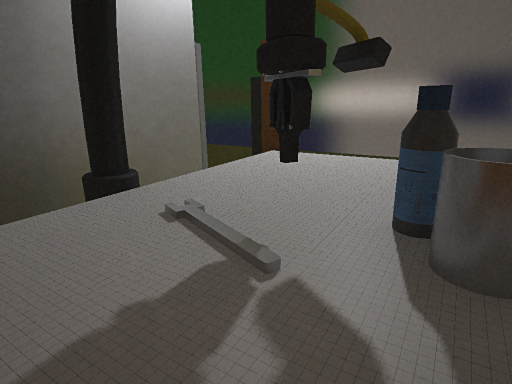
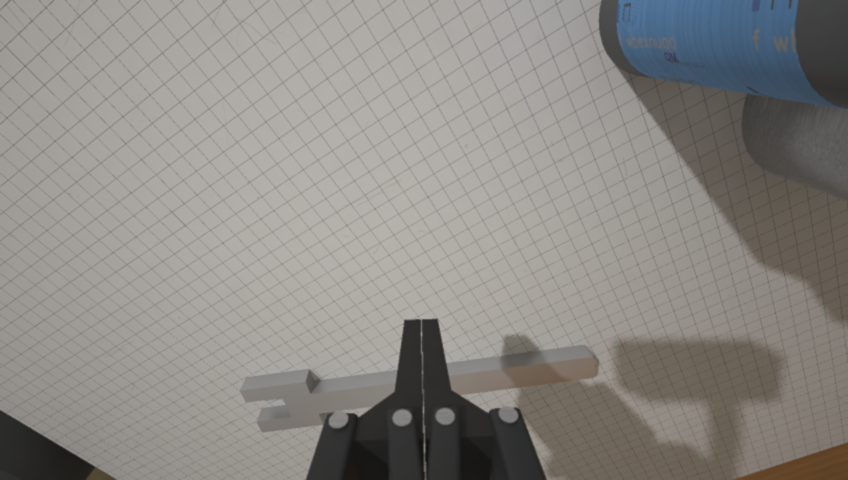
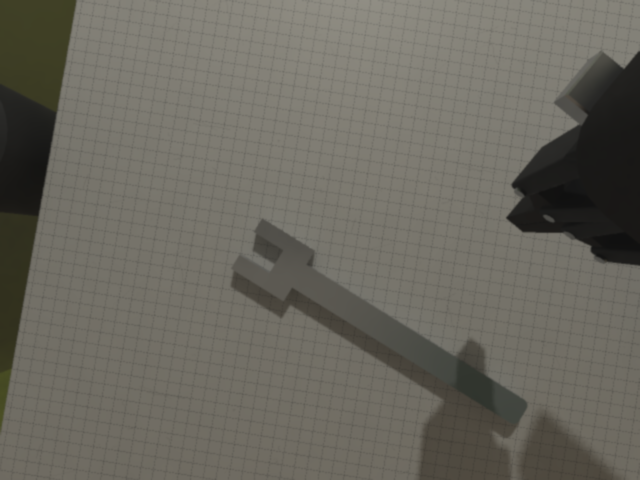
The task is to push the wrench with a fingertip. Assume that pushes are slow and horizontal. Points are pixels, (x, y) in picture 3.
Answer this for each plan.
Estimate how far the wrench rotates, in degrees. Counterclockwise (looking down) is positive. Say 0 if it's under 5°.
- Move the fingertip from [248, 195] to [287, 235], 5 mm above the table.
0
